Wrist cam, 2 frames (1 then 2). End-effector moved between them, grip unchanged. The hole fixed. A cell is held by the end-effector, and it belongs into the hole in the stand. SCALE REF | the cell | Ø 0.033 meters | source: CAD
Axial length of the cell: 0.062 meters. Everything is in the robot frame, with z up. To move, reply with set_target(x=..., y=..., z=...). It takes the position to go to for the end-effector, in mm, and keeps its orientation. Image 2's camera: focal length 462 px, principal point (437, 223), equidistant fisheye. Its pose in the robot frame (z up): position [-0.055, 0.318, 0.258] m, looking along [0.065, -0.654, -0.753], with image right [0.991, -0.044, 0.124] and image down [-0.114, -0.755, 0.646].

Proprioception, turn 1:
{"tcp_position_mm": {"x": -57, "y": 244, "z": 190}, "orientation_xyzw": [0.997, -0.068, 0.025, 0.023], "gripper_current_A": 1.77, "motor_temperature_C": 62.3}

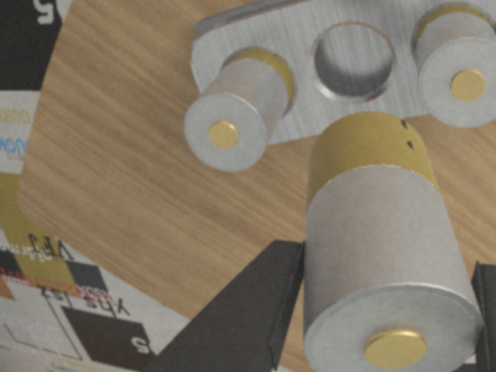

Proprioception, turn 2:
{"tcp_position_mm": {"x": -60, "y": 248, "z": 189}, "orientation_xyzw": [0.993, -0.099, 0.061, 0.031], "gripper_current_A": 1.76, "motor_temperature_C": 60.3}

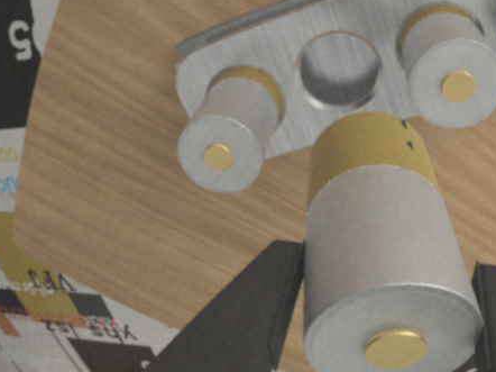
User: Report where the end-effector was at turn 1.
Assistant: {"x": -57, "y": 244, "z": 190}
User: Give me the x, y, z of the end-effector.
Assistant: {"x": -60, "y": 248, "z": 189}
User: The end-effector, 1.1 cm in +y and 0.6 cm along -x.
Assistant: set_target(x=-66, y=259, z=189)
